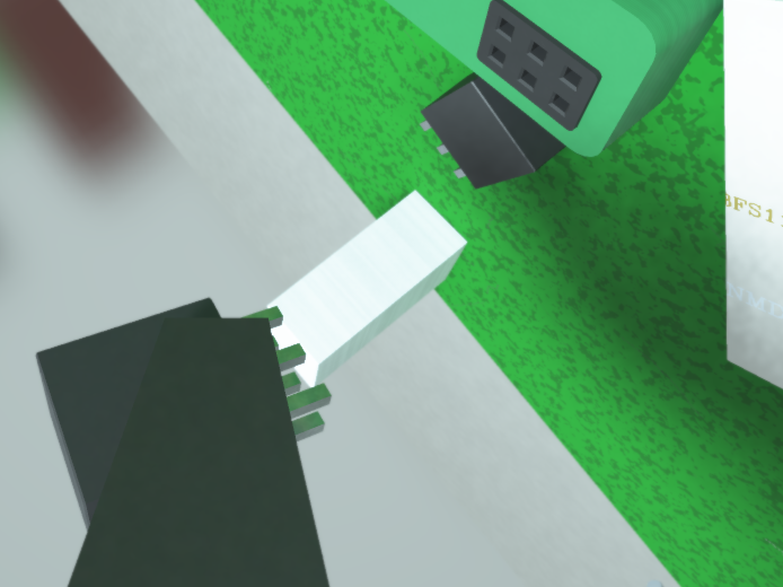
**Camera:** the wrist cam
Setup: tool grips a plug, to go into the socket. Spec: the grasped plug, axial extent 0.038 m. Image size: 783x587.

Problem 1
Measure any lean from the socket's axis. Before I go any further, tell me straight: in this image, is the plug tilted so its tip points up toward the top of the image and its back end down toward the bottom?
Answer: No
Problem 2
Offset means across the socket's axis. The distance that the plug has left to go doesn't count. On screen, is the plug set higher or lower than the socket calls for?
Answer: lower
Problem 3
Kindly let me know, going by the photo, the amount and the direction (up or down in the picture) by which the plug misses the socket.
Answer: Down, 15.9 mm
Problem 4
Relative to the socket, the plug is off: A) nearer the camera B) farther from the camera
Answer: A
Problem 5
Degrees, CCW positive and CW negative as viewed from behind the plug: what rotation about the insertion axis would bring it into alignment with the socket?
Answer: -11°
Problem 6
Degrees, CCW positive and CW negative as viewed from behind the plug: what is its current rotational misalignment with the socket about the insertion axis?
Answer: 11°
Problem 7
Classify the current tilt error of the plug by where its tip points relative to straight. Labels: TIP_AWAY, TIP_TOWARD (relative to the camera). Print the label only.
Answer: TIP_AWAY
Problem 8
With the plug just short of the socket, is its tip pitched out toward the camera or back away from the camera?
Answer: Back away from the camera
